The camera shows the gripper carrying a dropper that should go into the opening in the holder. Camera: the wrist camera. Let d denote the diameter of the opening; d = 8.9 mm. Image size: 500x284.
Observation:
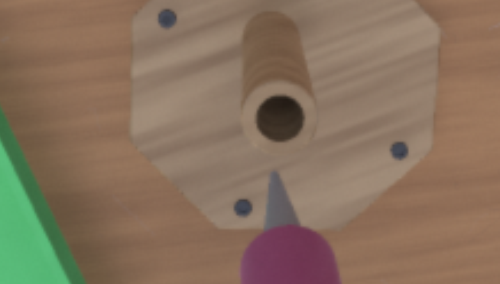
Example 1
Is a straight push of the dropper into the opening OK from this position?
No. Tilt the dropper's rear end 4.0 degrees to the near side, pivoting on its tip. Shift the dropper 0.0020 m right and 0.0096 m to the near side. Then slide it straight in.
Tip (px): (274, 175)
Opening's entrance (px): (280, 118)
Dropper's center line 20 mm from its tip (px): (281, 221)
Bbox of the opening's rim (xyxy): [255, 94, 304, 142]
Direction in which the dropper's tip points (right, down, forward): [-0.11, -0.29, 0.95]
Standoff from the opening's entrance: 0.0030 m
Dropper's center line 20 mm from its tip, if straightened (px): (277, 213)
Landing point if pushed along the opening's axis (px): (274, 170)
